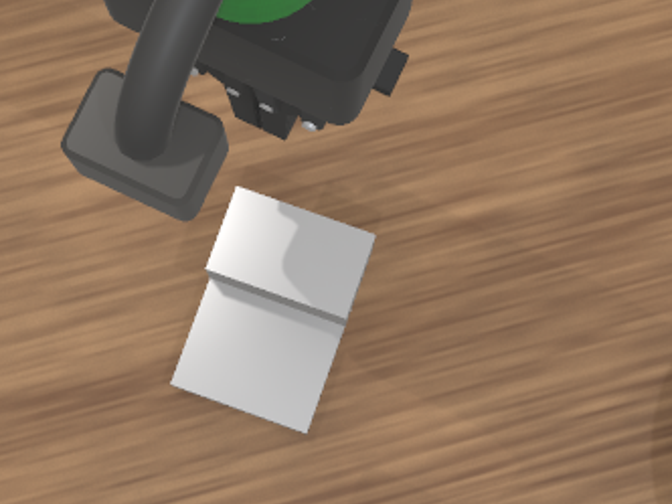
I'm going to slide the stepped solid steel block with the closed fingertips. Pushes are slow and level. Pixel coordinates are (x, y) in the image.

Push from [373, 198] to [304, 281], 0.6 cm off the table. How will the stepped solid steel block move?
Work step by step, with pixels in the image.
In the image, it goes mostly down.
The center of mass is at [282, 285].
The push's line passes right of the center of mass.
Pushing down, right of the center of mass, turns it clockwise.
Answer: It slides, and turns clockwise by about 5° (seen from above).
